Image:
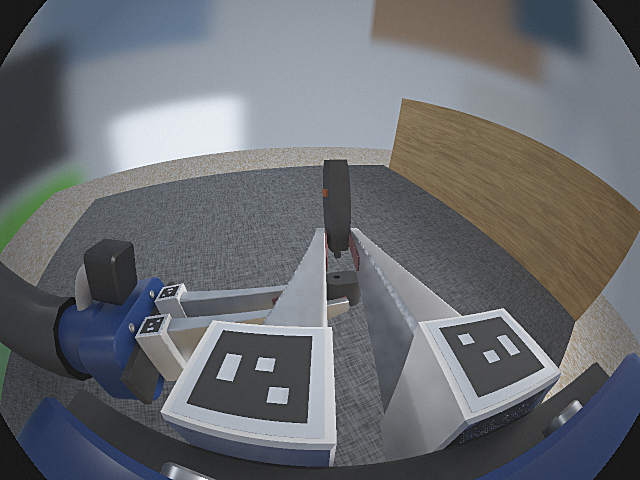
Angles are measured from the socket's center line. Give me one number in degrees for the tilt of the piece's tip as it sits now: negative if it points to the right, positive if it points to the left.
-2°
